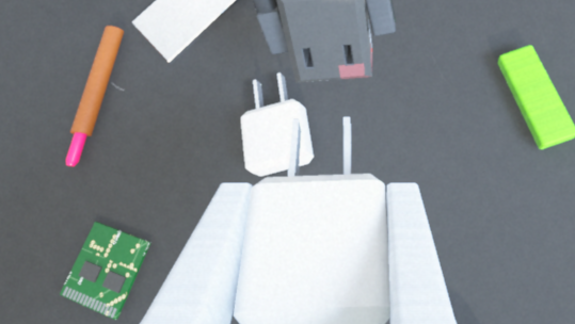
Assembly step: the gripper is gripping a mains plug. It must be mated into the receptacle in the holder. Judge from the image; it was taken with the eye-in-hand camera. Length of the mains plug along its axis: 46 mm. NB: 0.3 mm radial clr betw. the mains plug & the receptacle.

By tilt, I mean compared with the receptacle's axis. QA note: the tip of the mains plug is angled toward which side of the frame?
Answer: Left
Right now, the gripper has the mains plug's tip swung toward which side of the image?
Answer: Left
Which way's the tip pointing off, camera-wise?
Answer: Toward the camera.
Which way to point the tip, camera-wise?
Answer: Away from the camera.
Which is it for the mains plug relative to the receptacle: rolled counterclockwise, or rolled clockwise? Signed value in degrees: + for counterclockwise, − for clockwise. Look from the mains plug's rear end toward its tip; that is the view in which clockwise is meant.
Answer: -5
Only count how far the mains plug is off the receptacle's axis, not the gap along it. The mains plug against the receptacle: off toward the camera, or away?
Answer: away
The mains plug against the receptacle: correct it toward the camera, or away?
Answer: toward the camera
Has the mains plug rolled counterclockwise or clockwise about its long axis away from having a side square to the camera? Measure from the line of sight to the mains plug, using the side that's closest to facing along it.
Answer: Counterclockwise
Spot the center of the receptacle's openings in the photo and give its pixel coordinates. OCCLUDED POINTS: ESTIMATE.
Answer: (327, 56)
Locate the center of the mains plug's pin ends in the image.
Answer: (322, 123)
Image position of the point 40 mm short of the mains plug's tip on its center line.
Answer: (316, 297)
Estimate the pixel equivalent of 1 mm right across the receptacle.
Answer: 3.2
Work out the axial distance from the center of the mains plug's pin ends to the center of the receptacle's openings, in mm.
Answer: 29.3 mm
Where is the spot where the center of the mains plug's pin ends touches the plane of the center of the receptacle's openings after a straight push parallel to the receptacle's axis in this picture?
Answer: (331, 61)
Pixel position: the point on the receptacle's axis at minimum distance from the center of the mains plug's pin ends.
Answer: (318, 117)
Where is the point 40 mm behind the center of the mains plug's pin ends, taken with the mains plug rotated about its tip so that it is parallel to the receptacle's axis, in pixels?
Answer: (301, 269)
